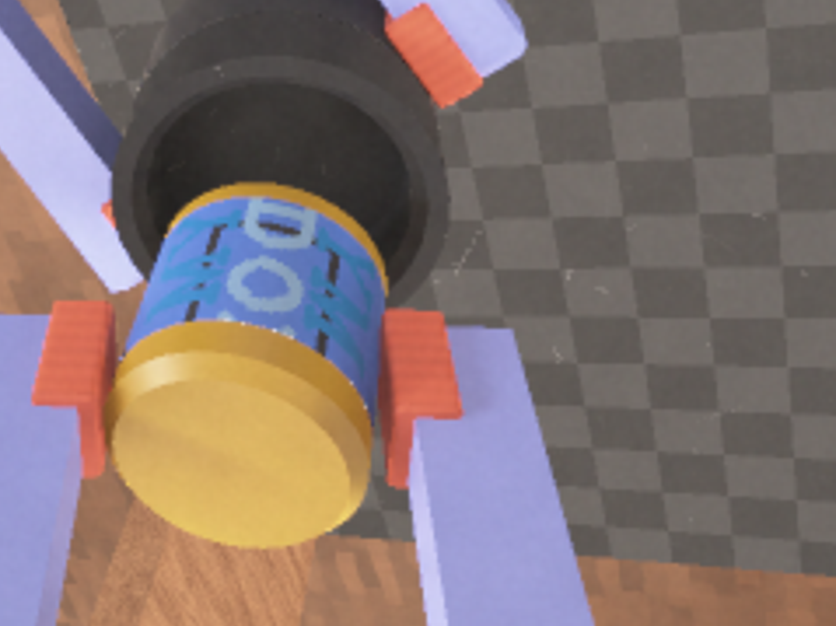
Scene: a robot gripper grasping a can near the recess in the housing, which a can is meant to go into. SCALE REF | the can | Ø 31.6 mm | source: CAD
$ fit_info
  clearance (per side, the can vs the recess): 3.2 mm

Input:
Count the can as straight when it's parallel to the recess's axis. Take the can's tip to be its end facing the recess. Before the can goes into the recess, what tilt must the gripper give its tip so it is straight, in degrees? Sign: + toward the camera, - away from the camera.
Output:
-5°
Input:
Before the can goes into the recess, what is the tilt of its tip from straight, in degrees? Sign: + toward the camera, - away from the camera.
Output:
+5°
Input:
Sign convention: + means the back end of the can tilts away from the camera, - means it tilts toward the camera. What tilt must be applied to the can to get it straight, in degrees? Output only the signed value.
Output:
-5
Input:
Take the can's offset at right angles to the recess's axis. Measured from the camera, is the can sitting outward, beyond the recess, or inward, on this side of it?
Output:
Outward
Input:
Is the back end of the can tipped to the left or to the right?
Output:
left
